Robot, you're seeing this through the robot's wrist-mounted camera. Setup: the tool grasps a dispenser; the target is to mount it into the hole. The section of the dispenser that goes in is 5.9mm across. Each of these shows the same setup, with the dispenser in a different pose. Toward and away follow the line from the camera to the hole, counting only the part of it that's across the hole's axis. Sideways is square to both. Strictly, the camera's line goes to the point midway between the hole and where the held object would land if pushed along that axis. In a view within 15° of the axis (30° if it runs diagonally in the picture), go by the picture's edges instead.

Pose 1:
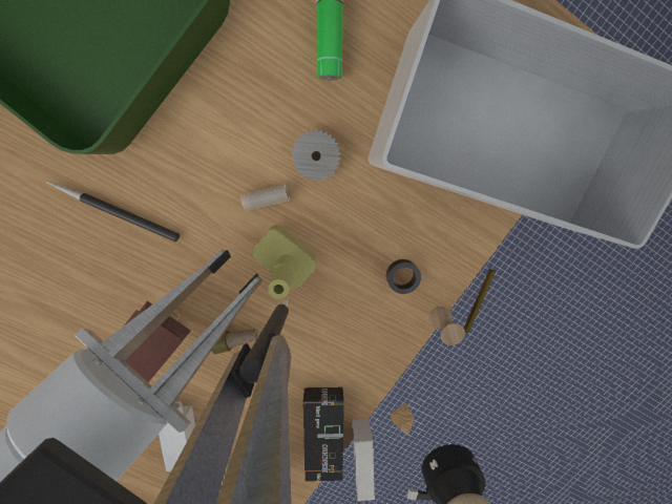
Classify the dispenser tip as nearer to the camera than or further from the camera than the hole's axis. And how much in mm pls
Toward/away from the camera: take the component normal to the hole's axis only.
0.9 mm further
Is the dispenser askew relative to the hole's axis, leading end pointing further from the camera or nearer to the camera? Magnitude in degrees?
12 deg further
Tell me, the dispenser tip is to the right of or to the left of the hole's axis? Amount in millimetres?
7.3 mm right
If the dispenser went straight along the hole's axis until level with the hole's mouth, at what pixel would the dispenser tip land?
(288, 293)

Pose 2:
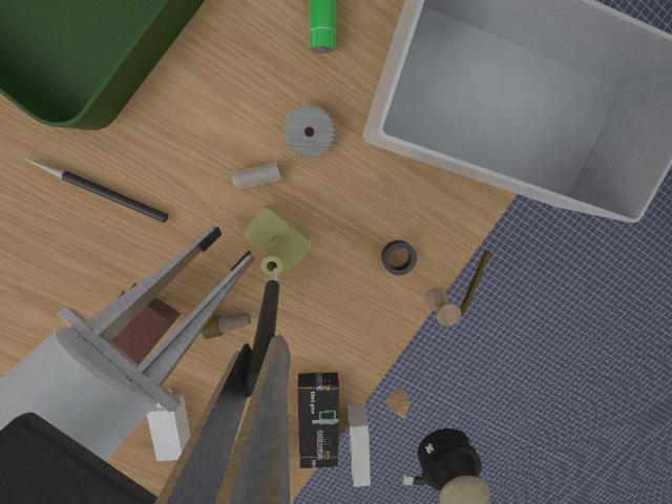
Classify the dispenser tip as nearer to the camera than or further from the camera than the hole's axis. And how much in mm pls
2.1 mm nearer
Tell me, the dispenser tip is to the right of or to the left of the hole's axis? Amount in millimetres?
2.4 mm right
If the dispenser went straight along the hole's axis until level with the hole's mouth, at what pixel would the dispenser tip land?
(276, 264)

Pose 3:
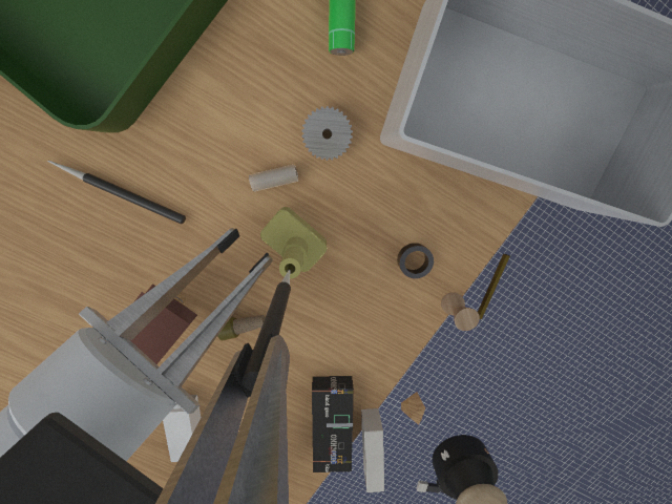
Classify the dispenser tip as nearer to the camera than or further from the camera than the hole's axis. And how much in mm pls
0.0 mm
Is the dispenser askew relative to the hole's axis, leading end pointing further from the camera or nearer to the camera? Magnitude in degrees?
0 deg
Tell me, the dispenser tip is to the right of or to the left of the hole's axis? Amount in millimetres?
0.0 mm
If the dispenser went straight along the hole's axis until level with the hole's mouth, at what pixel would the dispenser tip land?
(290, 268)

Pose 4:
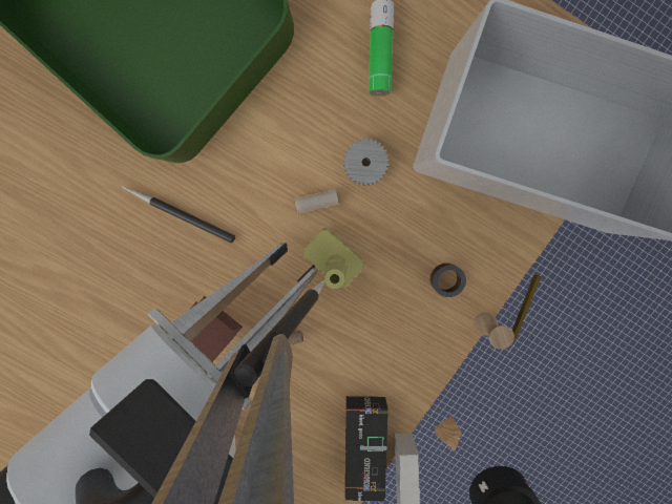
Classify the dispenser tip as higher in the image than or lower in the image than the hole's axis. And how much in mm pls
4.0 mm higher
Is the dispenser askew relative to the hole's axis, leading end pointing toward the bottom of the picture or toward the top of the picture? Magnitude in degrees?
3 deg up
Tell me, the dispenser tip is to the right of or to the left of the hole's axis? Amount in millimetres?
6.0 mm left
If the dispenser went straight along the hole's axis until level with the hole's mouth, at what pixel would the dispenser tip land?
(326, 273)

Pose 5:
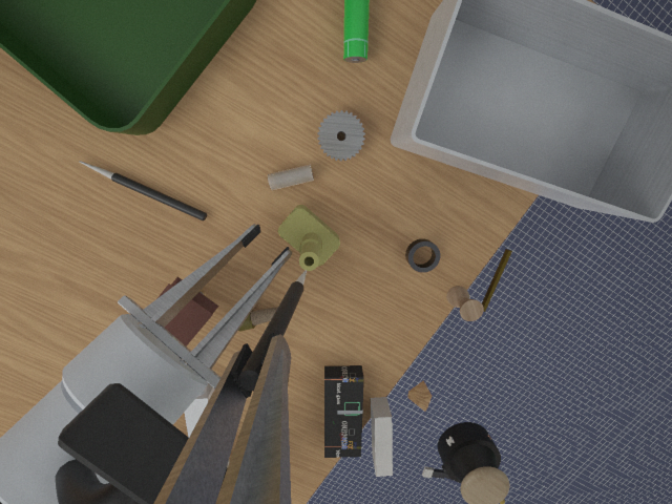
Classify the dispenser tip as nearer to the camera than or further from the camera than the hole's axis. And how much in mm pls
0.5 mm nearer
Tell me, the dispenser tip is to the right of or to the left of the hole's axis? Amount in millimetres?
1.1 mm left
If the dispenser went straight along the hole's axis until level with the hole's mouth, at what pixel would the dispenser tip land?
(307, 260)

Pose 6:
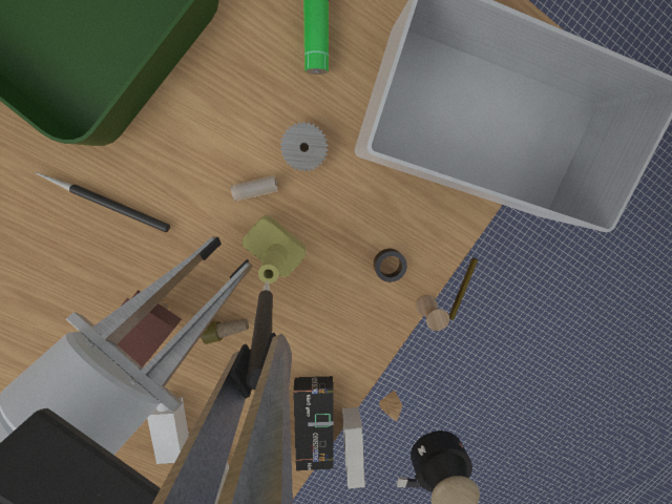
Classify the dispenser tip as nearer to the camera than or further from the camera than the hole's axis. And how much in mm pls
2.1 mm nearer
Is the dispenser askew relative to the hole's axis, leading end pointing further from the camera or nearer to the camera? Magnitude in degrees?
5 deg further
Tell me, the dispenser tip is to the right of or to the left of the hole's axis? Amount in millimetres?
0.9 mm right
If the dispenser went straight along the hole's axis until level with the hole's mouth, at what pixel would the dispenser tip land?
(270, 271)

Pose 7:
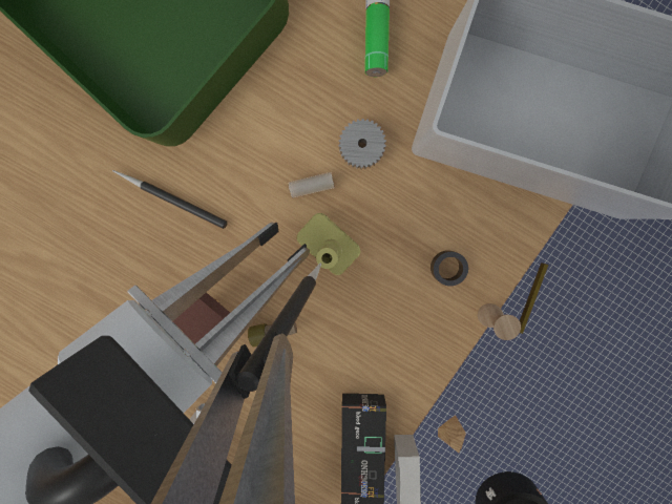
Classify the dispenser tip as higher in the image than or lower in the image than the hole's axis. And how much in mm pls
1.7 mm lower
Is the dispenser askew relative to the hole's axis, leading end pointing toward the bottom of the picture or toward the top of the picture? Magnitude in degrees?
12 deg up
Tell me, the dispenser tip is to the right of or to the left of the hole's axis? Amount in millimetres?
3.0 mm left
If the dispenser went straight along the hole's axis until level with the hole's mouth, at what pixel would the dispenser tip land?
(322, 260)

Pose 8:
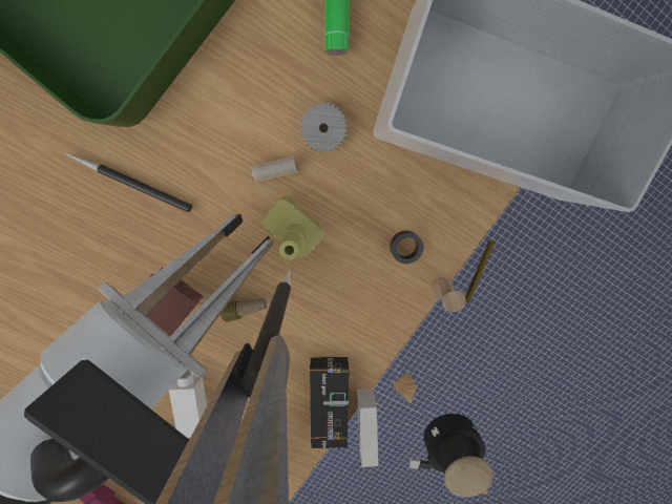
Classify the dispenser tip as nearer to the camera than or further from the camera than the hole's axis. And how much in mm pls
4.7 mm further
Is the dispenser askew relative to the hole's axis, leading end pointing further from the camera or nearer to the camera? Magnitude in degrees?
0 deg
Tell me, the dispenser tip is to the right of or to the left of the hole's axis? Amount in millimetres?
4.6 mm right
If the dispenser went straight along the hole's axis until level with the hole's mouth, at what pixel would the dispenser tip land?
(293, 258)
